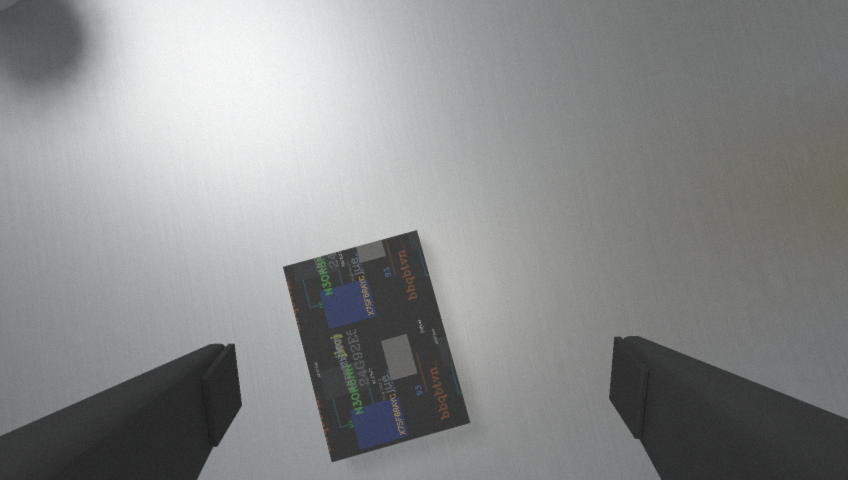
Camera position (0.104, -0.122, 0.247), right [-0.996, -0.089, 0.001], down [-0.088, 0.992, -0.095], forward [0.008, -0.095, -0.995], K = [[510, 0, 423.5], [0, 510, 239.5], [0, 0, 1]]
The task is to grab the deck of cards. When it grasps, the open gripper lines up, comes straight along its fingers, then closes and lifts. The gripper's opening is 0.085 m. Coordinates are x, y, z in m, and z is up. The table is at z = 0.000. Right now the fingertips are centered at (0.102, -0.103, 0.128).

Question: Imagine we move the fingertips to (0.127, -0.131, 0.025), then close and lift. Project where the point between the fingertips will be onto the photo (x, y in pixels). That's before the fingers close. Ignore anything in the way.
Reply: (373, 262)

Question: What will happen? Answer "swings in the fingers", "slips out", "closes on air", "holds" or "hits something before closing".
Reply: closes on air

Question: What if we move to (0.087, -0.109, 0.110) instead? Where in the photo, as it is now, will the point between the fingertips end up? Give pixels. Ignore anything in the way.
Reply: (482, 344)

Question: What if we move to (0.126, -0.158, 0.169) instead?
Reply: (305, 50)

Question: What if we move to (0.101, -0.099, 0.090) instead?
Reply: (426, 366)

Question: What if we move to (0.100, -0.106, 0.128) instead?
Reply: (433, 358)

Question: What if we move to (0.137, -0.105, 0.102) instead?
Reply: (301, 338)

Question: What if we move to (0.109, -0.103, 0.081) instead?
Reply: (402, 345)

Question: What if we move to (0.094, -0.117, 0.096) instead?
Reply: (456, 308)
